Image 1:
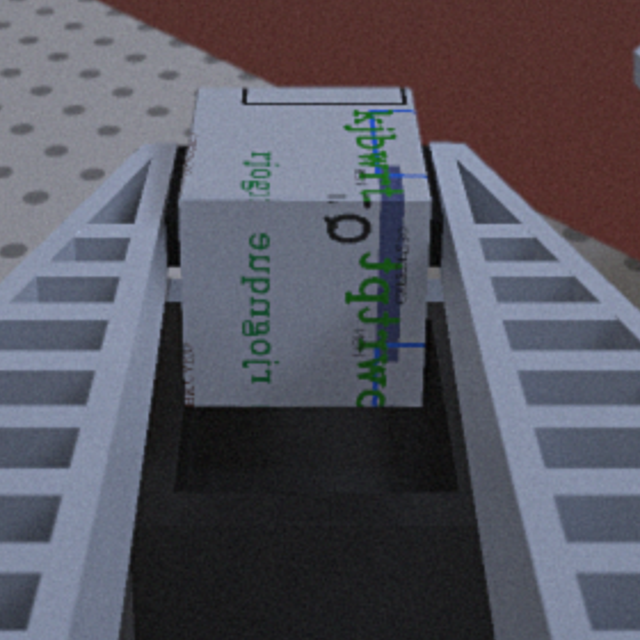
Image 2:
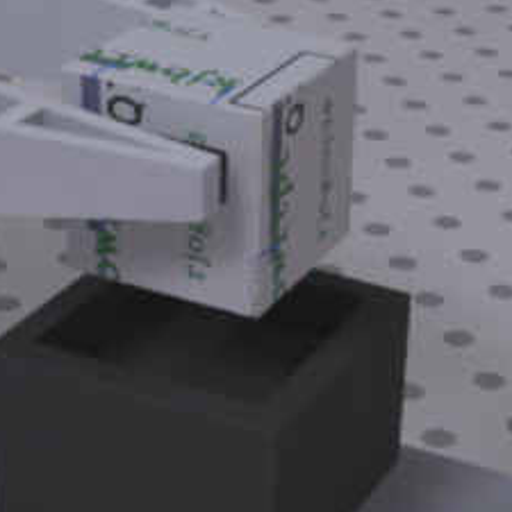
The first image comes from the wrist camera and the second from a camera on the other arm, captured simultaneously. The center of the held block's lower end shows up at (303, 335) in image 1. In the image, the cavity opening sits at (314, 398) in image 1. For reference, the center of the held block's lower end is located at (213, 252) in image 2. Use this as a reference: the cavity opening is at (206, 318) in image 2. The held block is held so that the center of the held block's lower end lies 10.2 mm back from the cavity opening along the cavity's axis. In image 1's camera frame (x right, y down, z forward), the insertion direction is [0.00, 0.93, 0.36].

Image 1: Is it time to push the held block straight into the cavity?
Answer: Yes. It's lined up and straight, so push it straight in.
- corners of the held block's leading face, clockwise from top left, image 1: (204, 275), (400, 275), (417, 406), (189, 406)
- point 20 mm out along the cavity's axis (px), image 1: (315, 273)
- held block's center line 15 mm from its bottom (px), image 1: (303, 239)
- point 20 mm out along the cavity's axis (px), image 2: (207, 193)
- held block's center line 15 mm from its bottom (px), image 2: (213, 155)
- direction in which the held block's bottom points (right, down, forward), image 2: [-0.09, 0.85, 0.52]
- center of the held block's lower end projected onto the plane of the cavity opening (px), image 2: (212, 314)
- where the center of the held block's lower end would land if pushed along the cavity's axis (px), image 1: (302, 398)
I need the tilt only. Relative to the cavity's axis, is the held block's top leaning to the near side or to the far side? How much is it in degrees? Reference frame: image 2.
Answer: 0°
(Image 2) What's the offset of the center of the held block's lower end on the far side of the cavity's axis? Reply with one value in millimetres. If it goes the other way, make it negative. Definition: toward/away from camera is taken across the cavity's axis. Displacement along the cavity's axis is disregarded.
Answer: 1.4
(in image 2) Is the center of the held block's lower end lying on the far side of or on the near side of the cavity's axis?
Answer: far side
